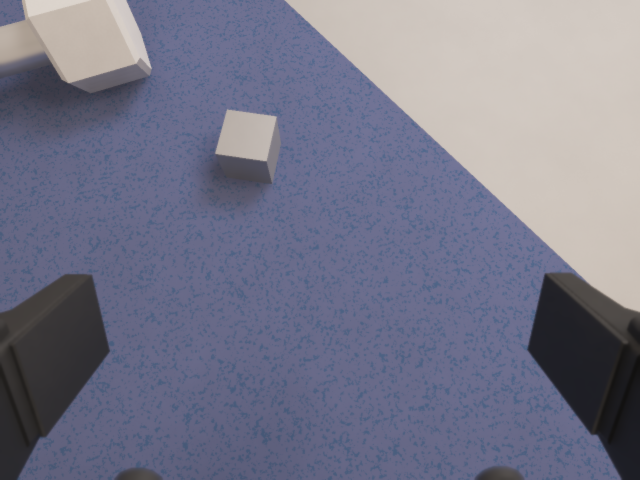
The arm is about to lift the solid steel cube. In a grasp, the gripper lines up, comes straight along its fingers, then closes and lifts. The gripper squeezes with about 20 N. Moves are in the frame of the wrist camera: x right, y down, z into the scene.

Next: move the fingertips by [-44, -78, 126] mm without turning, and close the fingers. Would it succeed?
Yes
